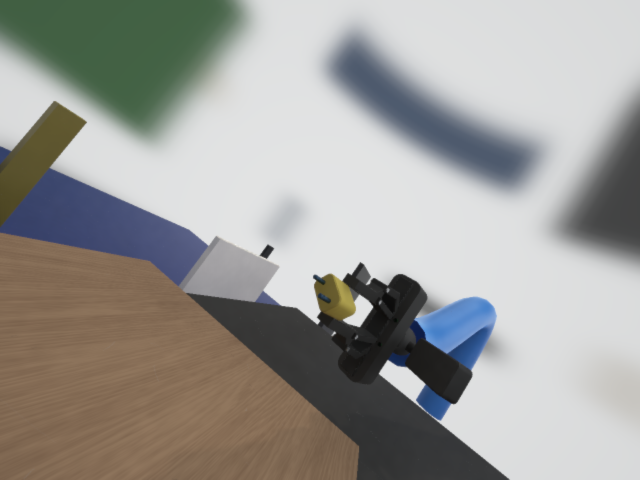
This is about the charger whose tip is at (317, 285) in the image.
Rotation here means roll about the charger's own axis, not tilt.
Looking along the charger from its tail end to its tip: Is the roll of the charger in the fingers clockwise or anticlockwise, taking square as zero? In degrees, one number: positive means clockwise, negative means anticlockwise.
-32
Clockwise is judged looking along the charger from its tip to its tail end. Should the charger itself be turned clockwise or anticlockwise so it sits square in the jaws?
anticlockwise
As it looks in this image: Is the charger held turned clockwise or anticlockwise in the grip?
clockwise
